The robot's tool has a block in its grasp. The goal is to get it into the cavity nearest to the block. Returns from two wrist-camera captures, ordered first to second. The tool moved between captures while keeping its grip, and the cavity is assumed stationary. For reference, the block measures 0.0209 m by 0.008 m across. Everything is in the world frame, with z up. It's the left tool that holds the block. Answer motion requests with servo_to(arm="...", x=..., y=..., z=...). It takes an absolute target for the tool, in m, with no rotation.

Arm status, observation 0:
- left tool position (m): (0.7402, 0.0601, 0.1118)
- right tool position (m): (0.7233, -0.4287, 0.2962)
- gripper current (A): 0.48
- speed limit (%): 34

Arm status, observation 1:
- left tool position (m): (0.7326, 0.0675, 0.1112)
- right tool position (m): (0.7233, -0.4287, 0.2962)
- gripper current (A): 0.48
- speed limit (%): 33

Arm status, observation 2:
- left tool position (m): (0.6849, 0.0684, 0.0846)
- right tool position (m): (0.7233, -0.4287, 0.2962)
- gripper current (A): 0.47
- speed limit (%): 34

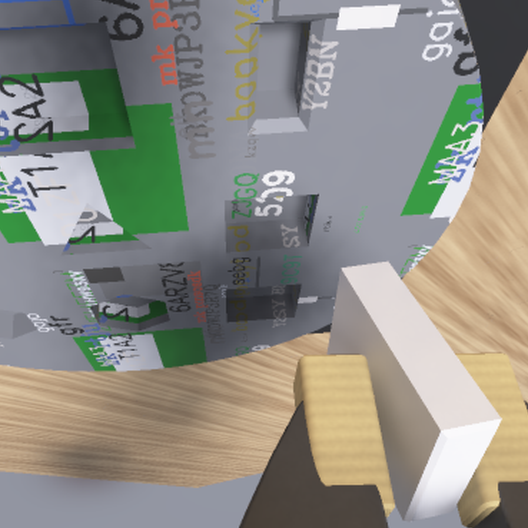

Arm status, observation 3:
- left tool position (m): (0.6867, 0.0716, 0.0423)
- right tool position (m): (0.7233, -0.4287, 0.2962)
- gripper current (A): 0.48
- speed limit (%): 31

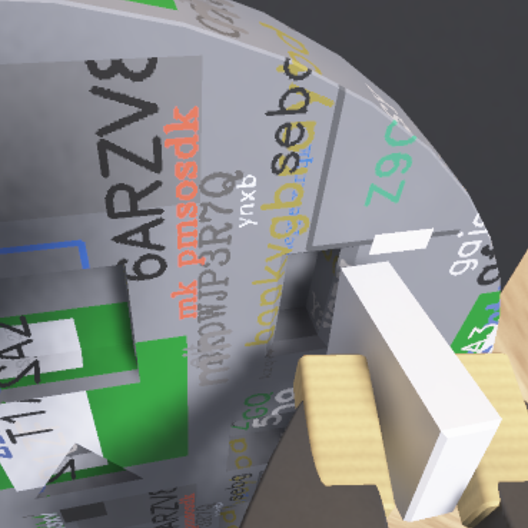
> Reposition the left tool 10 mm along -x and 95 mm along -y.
servo_to(arm="left", x=0.6767, y=-0.0234, z=0.0423)
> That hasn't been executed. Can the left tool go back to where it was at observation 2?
servo_to(arm="left", x=0.6849, y=0.0684, z=0.0846)
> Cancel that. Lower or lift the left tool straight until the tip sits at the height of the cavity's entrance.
servo_to(arm="left", x=0.6867, y=0.0716, z=0.0378)
